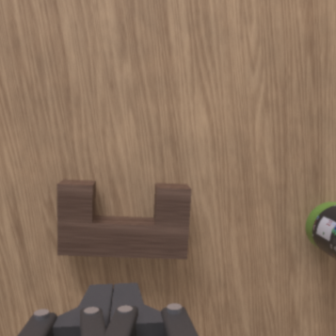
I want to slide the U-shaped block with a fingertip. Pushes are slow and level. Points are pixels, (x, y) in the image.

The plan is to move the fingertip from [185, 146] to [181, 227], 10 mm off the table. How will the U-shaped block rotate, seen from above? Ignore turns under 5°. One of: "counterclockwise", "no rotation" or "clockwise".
clockwise
